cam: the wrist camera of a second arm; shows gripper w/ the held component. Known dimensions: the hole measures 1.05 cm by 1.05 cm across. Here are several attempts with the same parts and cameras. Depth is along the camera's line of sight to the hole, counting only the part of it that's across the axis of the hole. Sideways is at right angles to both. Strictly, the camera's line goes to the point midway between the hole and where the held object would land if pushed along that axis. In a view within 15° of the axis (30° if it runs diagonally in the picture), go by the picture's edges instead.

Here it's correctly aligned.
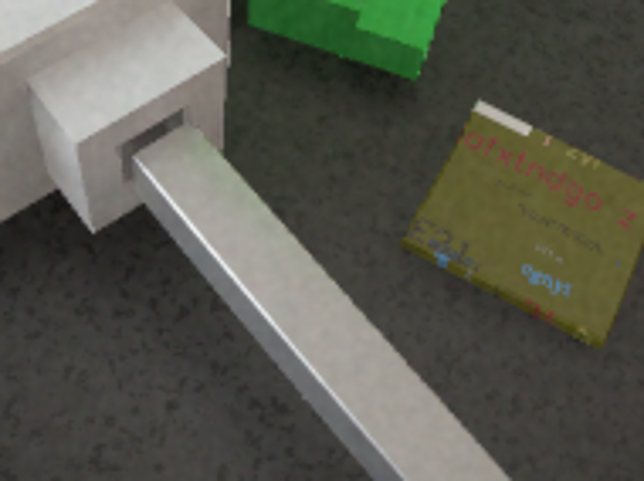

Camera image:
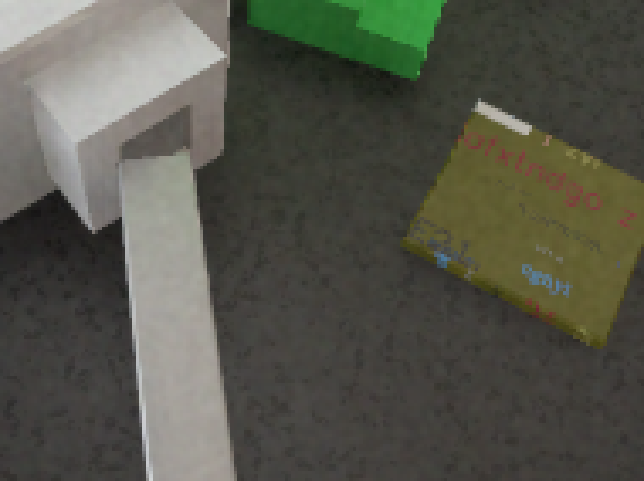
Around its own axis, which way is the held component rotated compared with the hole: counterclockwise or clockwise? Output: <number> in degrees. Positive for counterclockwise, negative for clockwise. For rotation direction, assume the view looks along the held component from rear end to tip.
0
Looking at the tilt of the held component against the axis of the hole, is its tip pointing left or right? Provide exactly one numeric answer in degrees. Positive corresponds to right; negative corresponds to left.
27
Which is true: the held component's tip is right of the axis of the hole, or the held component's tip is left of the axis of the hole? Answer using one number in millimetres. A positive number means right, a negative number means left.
-2.6
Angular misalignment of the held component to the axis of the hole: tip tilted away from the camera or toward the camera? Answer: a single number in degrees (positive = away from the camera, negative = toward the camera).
11
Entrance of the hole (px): (156, 149)

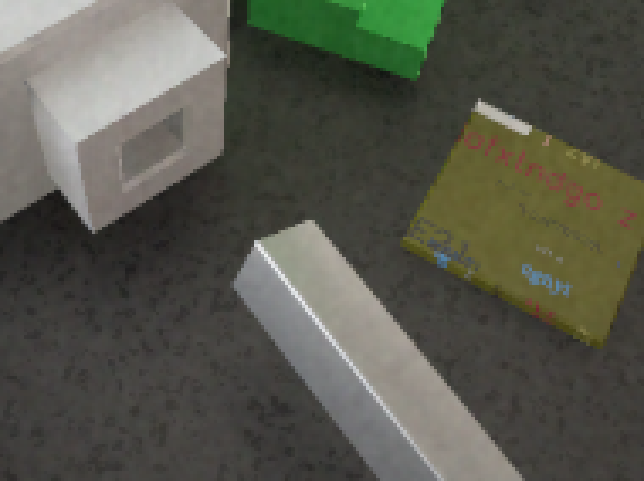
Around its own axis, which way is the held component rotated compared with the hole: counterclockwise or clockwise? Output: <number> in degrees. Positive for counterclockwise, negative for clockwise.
-20
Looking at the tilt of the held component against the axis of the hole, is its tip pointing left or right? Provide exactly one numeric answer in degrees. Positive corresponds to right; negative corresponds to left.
3
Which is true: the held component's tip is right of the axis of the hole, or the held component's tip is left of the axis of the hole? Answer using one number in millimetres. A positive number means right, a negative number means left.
2.7
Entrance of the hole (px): (156, 149)

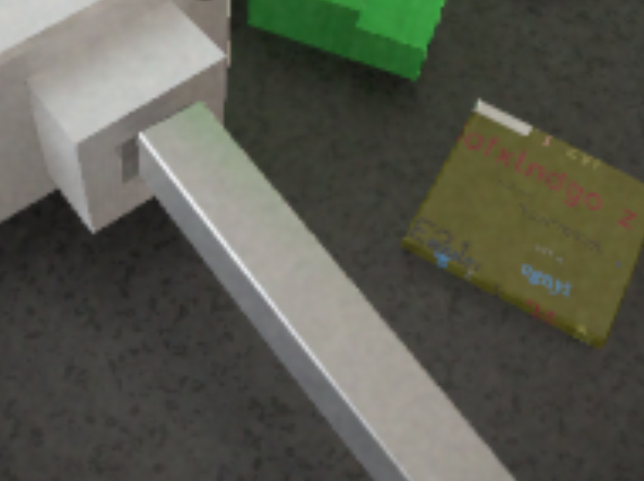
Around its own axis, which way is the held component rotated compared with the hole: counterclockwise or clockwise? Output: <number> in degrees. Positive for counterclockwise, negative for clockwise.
-2
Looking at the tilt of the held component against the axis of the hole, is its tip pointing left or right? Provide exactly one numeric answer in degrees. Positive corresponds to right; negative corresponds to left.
2
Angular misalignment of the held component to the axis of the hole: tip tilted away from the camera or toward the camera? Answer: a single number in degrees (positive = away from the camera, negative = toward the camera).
-1
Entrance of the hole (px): (156, 149)

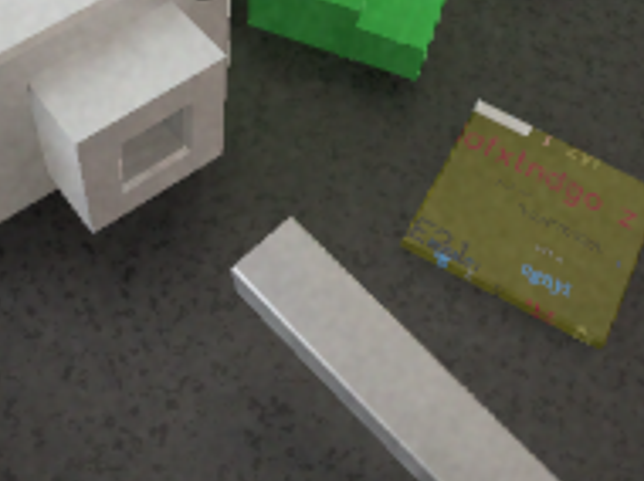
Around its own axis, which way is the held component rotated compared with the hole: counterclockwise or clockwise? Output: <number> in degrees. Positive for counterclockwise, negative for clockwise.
10
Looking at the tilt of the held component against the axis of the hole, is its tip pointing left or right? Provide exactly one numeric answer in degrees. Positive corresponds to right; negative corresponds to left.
-3
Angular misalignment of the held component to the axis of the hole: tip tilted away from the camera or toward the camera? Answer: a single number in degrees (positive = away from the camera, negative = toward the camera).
-2
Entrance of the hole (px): (156, 149)

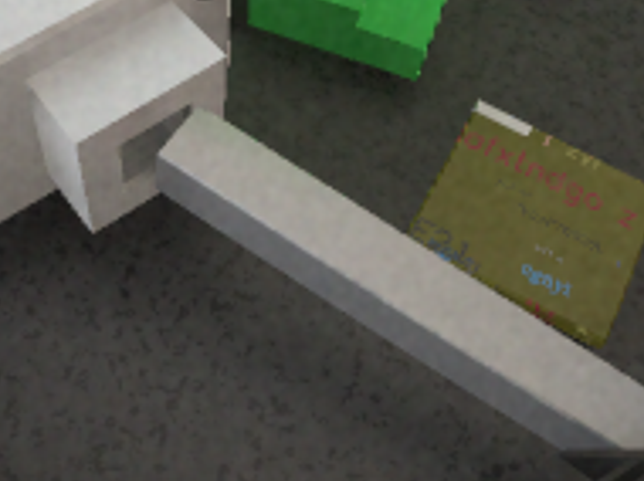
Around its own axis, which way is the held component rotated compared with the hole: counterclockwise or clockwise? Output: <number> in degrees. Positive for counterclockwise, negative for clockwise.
-2
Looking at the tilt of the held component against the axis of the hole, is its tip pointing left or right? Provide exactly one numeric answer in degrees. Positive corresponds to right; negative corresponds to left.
-16
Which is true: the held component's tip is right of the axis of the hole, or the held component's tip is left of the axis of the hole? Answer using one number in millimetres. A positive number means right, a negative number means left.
2.4
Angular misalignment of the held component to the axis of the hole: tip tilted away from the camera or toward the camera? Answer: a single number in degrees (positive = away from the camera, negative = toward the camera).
-13
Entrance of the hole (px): (156, 149)

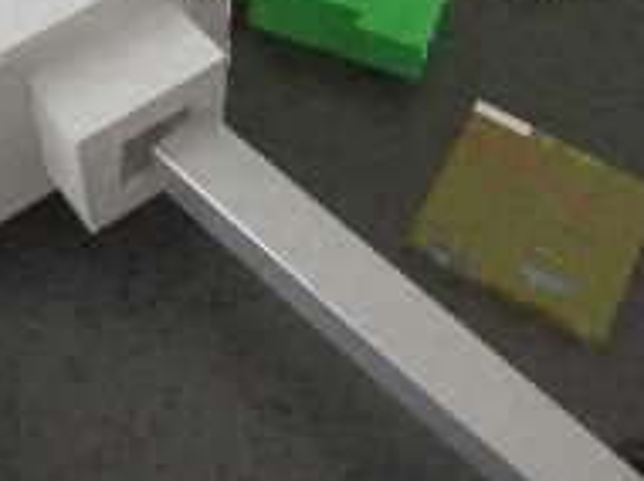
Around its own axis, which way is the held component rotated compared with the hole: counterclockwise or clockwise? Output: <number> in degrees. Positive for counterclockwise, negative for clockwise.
2
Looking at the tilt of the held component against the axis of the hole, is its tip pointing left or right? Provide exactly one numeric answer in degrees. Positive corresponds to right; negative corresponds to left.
-7
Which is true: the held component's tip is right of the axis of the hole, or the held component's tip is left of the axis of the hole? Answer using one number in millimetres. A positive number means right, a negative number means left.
2.8
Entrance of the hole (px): (156, 149)

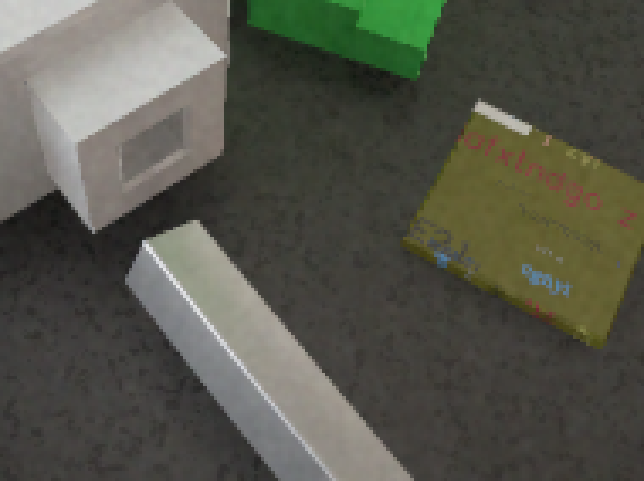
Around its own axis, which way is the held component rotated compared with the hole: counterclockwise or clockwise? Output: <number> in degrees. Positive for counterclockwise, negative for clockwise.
-22
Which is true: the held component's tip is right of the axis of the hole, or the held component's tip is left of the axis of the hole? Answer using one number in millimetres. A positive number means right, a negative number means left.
-8.6
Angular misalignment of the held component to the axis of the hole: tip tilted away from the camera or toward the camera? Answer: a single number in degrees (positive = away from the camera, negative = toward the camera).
-3
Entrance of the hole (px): (156, 149)
